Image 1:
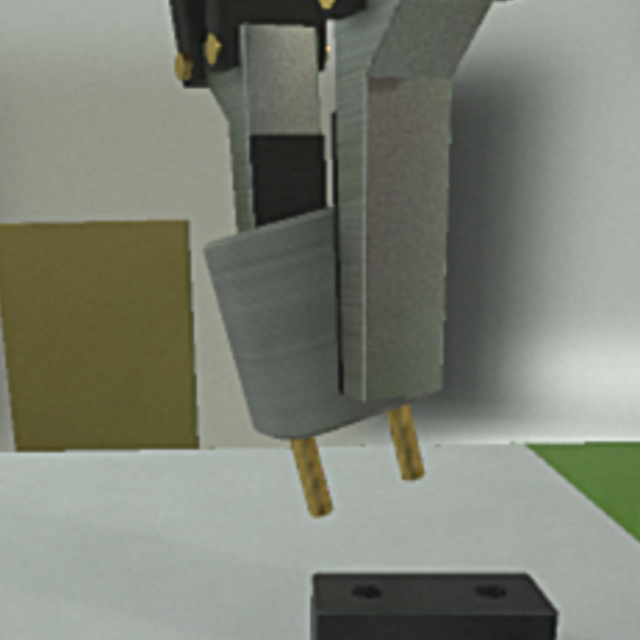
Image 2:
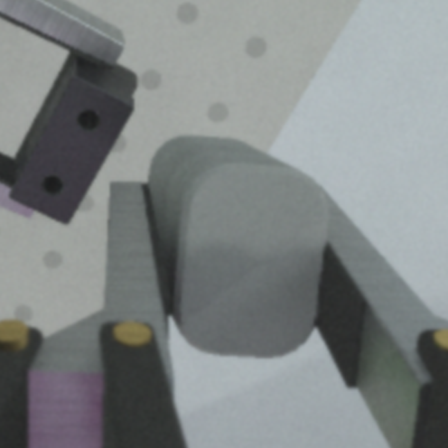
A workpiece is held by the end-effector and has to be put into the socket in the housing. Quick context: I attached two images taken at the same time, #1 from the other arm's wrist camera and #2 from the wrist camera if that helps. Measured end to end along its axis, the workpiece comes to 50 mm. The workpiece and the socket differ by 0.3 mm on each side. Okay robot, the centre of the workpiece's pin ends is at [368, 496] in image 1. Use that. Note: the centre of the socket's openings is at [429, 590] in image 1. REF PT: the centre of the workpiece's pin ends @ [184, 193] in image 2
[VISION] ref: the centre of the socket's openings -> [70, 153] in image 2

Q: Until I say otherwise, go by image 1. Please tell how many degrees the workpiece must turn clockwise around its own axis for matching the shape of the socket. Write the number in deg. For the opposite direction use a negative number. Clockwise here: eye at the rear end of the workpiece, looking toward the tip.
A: +22

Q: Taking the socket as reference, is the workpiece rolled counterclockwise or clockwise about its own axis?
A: Counterclockwise

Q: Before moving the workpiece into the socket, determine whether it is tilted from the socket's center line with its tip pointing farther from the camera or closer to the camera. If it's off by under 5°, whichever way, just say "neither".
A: neither

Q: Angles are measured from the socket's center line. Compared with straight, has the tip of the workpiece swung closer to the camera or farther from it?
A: farther

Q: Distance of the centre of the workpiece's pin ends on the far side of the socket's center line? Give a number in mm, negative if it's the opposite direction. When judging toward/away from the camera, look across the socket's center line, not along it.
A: +25.0

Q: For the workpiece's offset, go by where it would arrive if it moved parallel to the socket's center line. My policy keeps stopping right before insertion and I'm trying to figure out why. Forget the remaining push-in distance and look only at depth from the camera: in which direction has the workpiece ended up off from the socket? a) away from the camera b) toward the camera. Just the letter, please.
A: a

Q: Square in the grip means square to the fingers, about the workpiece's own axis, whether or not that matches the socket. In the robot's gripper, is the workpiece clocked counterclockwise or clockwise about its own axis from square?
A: Clockwise

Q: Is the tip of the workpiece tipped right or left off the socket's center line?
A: Right

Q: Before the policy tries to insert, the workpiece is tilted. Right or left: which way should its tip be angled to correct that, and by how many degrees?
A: Left, 15 degrees
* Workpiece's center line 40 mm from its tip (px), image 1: [313, 274]
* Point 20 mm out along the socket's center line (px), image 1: [436, 465]
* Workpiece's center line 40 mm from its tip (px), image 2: [235, 245]
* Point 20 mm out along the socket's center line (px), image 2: [65, 191]
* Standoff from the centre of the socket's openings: 7.6 mm
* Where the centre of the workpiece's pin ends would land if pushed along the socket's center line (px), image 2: [181, 179]
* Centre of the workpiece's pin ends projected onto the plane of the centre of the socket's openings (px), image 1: [367, 536]

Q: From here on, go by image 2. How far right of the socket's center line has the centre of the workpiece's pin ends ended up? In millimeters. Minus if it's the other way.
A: +26.0
